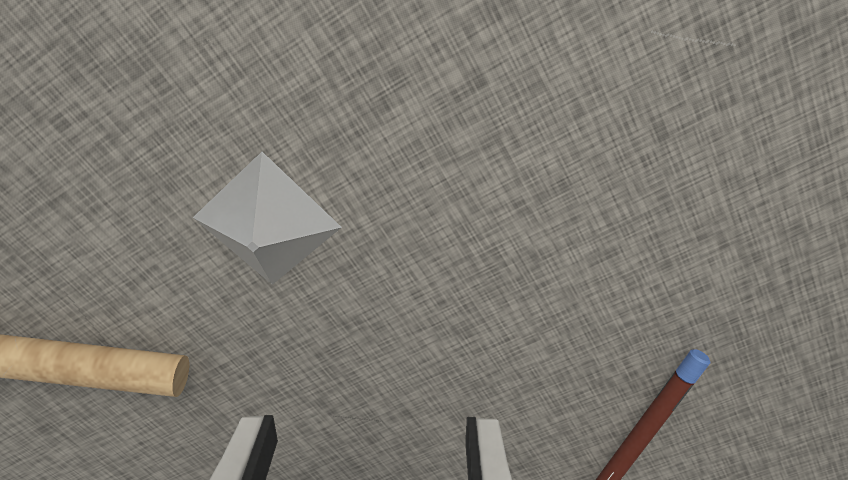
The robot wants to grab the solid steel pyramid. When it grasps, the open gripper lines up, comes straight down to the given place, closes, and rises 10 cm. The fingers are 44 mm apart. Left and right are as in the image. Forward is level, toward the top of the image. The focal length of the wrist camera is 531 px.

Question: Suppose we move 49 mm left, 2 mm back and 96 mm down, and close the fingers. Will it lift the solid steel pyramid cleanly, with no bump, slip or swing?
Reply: No.

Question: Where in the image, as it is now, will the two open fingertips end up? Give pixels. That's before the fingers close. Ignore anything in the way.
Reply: [212, 238] and [324, 239]
